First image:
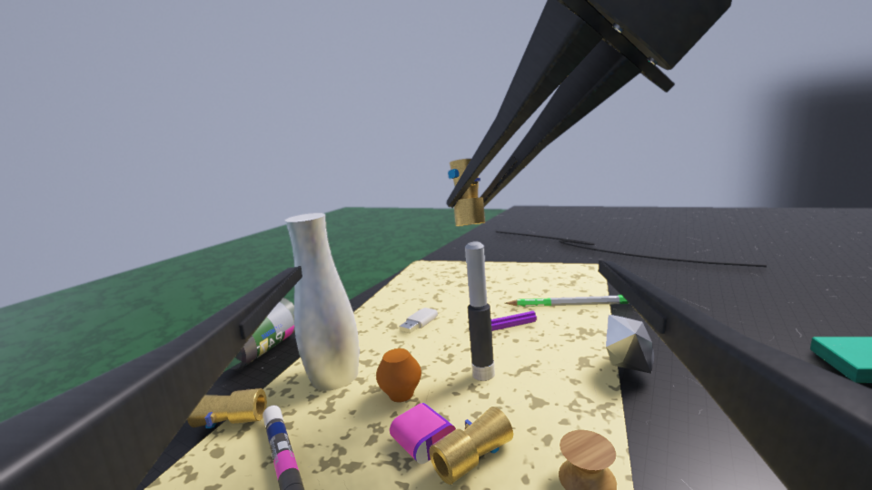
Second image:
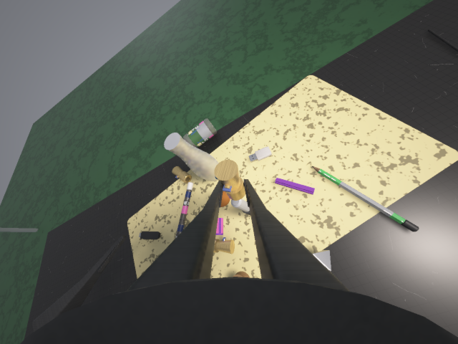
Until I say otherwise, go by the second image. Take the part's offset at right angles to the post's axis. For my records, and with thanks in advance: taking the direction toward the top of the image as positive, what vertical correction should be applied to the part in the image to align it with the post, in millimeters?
-7.0 mm

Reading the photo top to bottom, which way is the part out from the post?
Toward the top

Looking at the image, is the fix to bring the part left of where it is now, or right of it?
The fix is to bring it left.

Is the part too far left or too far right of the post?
right

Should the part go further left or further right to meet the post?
left

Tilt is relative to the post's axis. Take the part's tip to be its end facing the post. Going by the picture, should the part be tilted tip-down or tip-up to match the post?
tip-up

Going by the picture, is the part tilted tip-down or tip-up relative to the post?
tip-down

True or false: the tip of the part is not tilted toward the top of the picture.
True

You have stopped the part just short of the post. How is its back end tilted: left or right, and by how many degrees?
Right, 7°

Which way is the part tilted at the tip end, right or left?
Left

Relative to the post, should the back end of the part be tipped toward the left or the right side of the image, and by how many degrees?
Toward the left side, 7 degrees
